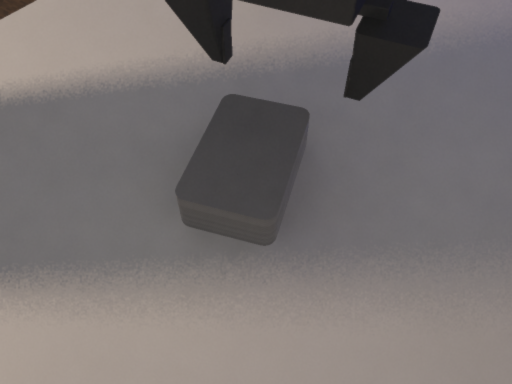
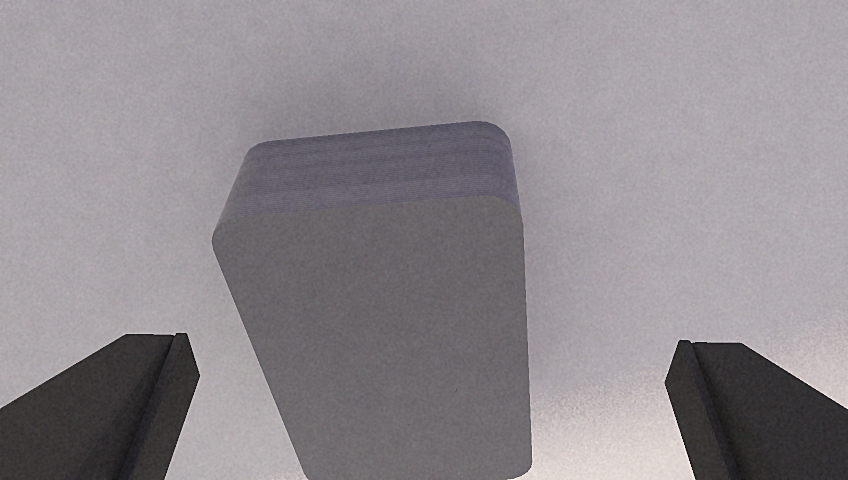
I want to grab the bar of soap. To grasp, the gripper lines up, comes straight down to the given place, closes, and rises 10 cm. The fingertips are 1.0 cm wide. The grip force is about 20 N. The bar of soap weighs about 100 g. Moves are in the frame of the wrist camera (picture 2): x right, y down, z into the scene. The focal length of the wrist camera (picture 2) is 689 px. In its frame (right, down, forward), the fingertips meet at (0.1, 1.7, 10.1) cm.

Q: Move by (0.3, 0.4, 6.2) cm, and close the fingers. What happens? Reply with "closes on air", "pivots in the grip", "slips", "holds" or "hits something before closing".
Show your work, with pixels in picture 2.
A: Open fingertips: (296, 329) and (591, 333)
Their height above the table: 0.8 cm
Way in: a finger hits the bar of soap at (274, 372).
Answer: hits something before closing
